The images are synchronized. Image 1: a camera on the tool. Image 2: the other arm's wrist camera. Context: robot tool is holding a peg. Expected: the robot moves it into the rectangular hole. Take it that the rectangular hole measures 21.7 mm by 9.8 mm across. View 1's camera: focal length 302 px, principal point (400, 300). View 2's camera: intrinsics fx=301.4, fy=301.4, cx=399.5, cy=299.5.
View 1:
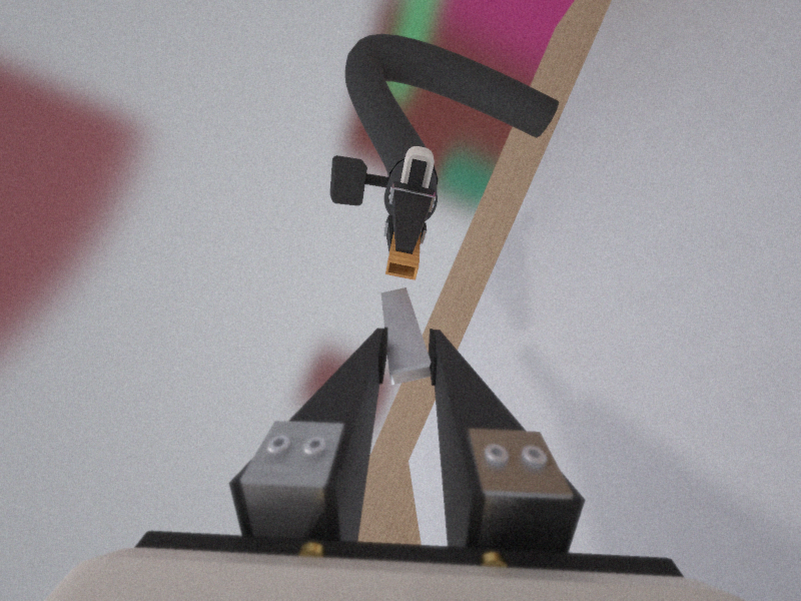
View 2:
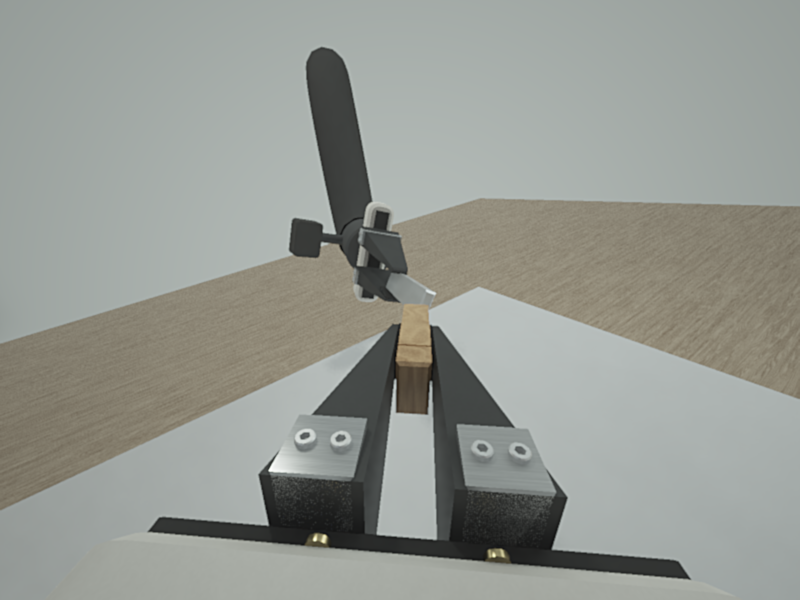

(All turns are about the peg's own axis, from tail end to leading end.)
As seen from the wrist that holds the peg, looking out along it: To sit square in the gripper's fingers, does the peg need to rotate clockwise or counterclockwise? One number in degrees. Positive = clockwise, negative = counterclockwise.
12
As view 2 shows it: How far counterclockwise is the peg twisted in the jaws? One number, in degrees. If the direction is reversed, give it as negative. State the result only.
-12
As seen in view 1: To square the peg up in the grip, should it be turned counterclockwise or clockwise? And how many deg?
clockwise, 12°
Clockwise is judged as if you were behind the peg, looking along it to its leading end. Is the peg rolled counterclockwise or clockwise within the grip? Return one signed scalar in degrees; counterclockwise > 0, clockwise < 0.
12
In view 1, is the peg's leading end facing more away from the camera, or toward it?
away
